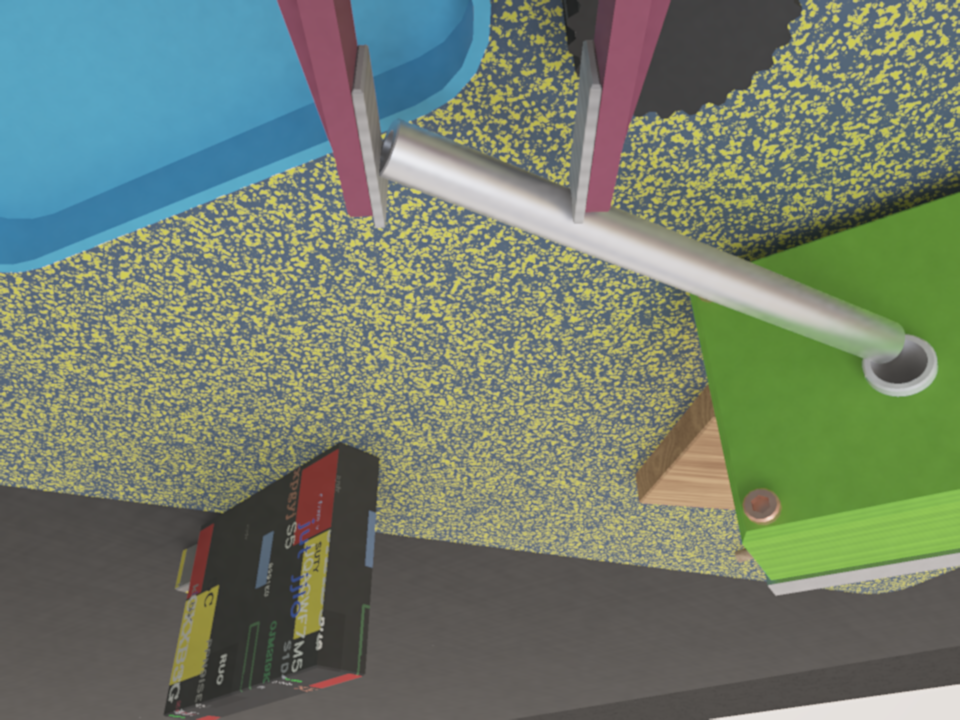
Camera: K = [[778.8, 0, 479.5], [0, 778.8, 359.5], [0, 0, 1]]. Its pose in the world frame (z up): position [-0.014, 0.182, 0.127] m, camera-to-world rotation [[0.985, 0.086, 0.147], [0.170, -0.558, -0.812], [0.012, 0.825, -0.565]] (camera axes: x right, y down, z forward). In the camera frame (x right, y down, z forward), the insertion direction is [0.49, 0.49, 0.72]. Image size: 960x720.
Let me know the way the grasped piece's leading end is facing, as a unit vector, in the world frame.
[0.95, -0.31, 0.01]
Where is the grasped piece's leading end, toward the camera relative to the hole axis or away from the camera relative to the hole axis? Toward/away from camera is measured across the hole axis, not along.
Away
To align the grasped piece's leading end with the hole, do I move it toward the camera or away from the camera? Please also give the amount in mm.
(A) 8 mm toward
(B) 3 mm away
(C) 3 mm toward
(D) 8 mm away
C
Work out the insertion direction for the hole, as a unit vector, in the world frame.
[0.63, -0.77, 0.00]
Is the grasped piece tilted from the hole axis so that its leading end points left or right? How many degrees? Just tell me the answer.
33° right
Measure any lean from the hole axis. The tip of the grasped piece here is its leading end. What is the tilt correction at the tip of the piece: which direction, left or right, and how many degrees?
Left, 33°
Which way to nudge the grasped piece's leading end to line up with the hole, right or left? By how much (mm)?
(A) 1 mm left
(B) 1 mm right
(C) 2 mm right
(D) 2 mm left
C
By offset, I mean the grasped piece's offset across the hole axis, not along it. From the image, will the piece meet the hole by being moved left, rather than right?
No
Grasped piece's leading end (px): (884,342)
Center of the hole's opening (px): (898,361)
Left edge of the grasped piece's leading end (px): (866,351)
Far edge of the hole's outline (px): (893,340)
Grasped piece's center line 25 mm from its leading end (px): (788,304)
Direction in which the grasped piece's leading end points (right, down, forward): [0.89, 0.26, 0.38]
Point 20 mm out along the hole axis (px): (886,304)
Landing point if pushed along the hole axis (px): (886,348)
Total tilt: 33°
